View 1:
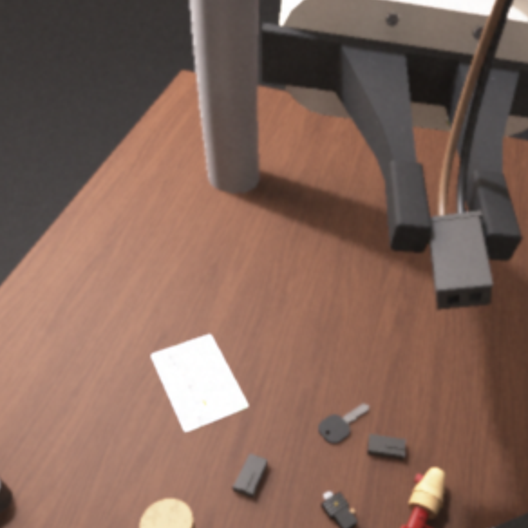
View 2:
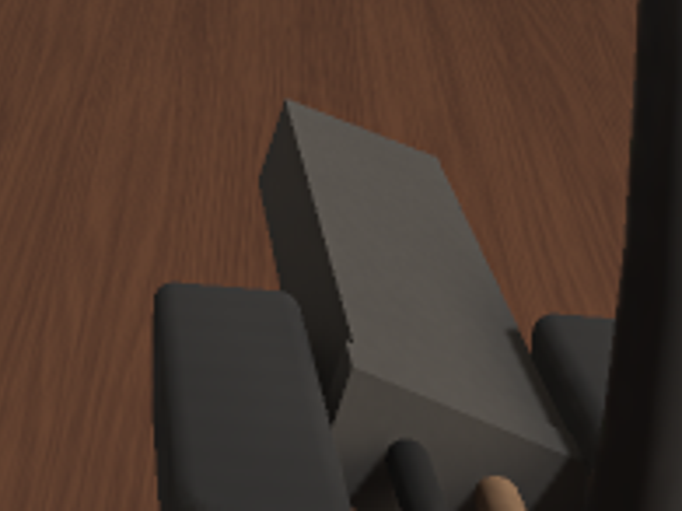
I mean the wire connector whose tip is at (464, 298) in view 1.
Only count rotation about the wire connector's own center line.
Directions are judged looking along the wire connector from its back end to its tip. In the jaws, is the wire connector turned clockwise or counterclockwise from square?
clockwise
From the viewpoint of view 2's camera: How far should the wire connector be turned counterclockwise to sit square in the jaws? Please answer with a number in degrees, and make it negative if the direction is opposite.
17
